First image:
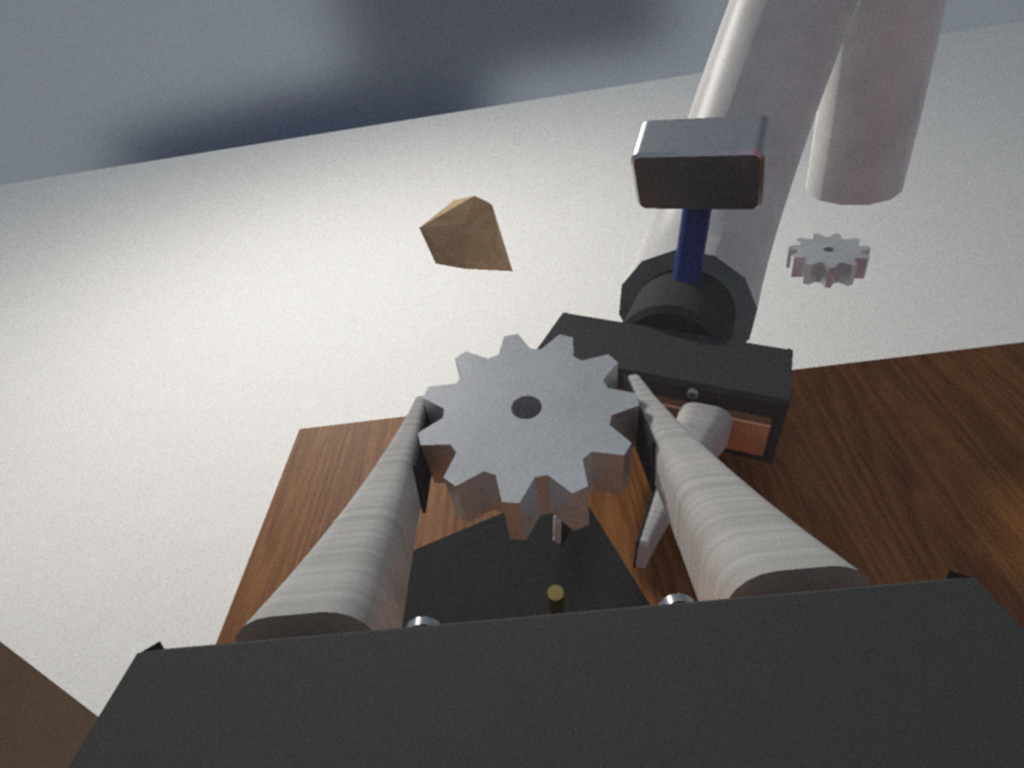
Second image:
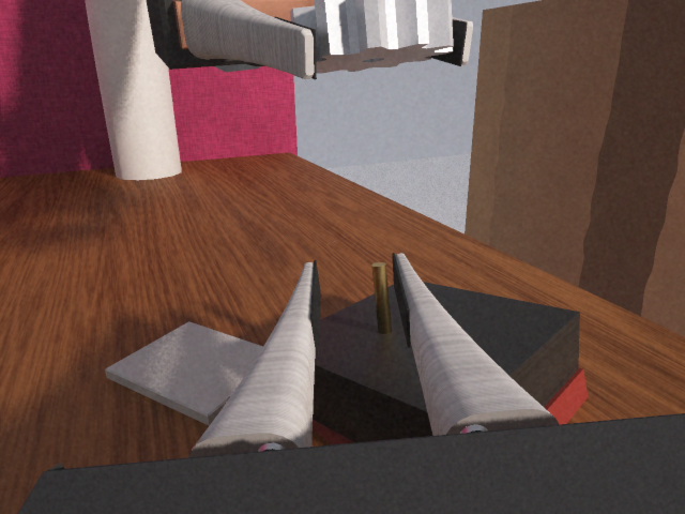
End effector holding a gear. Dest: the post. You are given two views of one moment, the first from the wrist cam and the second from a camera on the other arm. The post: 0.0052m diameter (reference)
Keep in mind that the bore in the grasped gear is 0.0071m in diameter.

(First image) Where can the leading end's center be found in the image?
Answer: [532, 447]
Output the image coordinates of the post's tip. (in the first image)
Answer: [555, 592]
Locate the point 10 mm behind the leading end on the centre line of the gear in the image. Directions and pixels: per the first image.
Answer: [528, 421]
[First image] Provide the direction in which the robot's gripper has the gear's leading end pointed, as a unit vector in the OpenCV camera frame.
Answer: [0.11, 0.68, 0.73]
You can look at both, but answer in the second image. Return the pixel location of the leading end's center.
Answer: [373, 60]
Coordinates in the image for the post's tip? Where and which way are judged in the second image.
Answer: [378, 264]
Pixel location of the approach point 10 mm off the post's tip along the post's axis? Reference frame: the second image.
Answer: [376, 238]
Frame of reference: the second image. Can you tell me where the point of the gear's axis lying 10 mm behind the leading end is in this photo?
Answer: [370, 26]
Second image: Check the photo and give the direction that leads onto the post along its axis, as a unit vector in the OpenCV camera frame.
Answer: [0.11, 0.95, 0.28]
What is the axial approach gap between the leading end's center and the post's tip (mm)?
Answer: 68.9
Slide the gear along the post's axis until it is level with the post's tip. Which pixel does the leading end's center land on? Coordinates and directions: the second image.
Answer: [391, 266]
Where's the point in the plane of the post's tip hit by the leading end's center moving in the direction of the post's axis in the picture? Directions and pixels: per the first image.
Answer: [546, 578]
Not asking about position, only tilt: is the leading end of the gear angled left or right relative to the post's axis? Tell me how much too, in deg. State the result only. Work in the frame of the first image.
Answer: 1° right
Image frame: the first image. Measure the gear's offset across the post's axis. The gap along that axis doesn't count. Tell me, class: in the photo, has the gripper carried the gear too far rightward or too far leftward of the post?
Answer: It has carried it too far leftward.
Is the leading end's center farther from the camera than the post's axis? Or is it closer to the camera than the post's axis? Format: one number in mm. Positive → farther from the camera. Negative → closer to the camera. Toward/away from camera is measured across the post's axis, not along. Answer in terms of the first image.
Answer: +5.1
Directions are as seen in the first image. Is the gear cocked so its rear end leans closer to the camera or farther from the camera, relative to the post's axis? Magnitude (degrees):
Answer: 1° closer
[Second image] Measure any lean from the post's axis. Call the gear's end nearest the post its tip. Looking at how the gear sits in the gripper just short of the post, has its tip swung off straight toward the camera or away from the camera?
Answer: Its tip has swung 2° toward the camera.
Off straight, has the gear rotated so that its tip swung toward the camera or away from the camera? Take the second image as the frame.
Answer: Toward the camera
